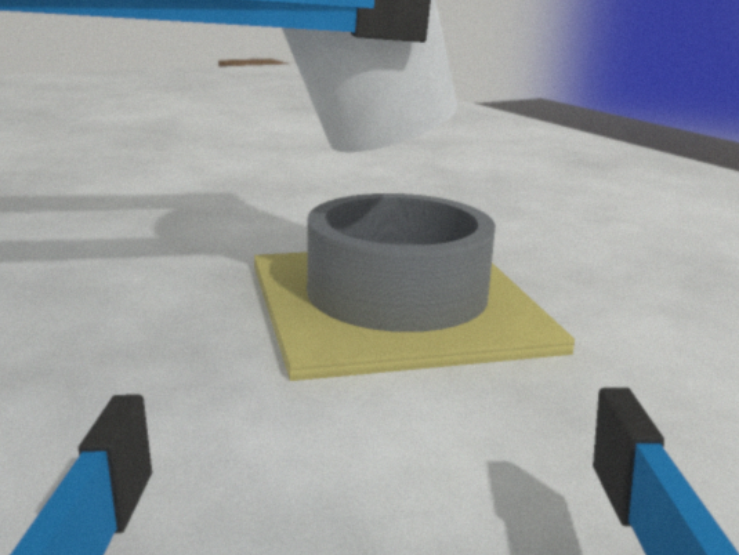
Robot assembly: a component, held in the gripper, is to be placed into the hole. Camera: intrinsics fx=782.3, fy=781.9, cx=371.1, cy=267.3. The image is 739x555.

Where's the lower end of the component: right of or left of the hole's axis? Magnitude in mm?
Left, 4.3 mm
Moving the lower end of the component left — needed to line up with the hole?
No
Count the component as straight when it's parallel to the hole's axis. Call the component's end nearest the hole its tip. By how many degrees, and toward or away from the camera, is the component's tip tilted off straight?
6 degrees, away from the camera.
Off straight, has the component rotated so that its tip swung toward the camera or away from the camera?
Away from the camera
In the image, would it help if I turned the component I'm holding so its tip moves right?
No
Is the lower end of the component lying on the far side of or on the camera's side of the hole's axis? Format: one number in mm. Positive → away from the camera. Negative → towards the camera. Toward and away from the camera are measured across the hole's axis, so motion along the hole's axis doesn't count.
1.4
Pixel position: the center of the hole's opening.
(401, 219)
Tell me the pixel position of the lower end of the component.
(392, 123)
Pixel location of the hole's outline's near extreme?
(400, 244)
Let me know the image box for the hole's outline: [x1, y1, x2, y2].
[324, 197, 478, 245]
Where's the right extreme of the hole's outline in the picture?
(478, 222)
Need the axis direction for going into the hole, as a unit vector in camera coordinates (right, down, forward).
[-0.04, 0.93, 0.37]
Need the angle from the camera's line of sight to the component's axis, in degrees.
74°
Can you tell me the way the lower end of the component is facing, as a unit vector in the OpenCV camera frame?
[0.30, 0.85, 0.43]
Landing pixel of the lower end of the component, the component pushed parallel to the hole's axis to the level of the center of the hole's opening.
(388, 217)
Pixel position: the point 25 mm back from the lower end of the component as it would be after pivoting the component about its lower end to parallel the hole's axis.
(396, 41)
